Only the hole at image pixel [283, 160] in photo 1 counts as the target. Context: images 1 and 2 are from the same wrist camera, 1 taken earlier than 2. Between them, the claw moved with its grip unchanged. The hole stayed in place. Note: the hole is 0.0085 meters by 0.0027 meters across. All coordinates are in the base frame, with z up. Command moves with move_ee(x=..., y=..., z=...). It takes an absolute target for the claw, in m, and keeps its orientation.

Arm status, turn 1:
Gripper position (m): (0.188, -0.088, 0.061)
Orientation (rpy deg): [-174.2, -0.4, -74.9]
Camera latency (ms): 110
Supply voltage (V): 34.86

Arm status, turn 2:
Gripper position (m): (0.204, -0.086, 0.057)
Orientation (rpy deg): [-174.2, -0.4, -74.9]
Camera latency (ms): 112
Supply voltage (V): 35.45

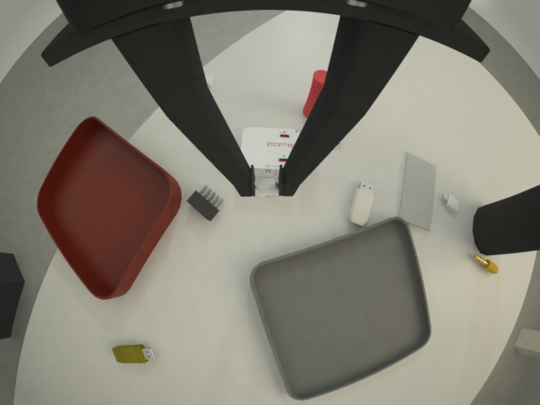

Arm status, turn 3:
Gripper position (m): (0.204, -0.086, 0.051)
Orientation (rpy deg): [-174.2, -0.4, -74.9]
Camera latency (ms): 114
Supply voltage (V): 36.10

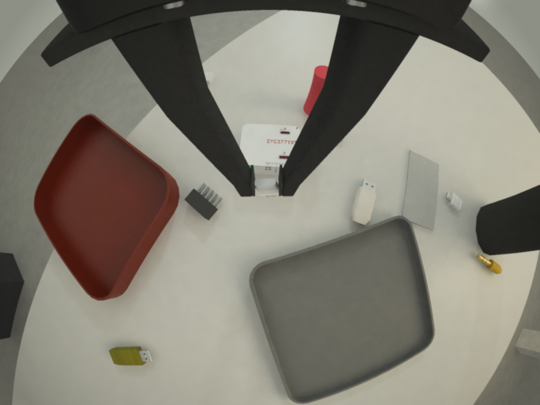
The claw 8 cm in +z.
move_ee(x=0.204, y=-0.086, z=0.131)
